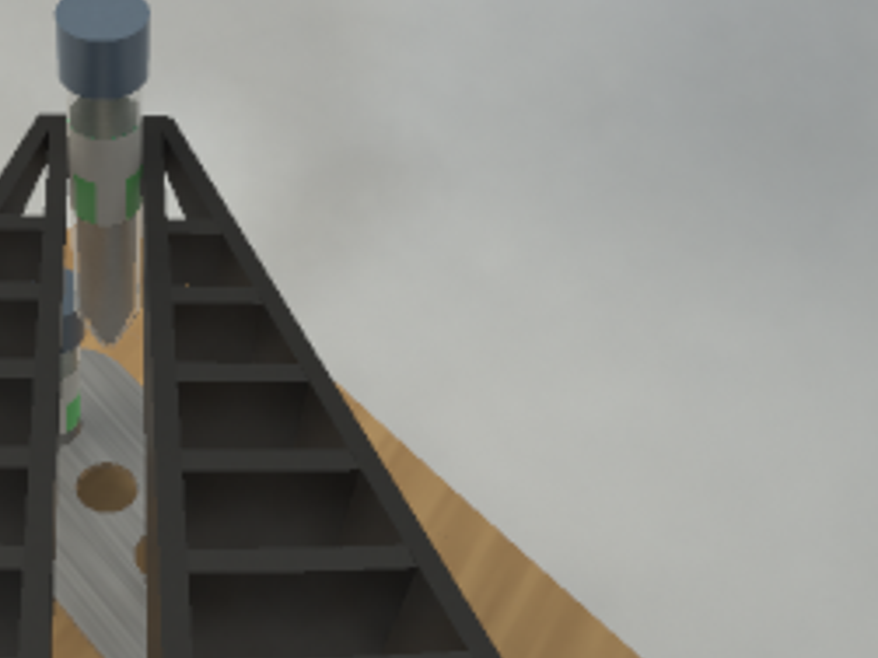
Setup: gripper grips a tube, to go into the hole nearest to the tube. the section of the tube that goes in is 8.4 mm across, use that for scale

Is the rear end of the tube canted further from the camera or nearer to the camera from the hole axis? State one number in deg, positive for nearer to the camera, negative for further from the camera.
1
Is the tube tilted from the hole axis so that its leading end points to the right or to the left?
Right
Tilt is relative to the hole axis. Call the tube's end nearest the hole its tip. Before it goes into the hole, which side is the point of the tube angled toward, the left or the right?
It's angled toward the right.
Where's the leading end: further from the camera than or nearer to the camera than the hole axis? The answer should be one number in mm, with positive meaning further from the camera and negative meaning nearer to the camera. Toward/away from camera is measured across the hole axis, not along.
4.1
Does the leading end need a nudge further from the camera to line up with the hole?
No
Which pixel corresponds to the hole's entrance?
(106, 487)
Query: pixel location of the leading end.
(108, 342)
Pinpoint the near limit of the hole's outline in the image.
(106, 513)
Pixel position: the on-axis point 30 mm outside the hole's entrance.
(110, 358)
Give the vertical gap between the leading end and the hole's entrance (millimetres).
28.4
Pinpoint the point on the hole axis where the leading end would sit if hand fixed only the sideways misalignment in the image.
(110, 366)
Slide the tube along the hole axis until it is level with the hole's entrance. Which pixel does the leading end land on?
(104, 465)
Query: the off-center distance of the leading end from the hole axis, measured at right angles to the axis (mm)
4.1
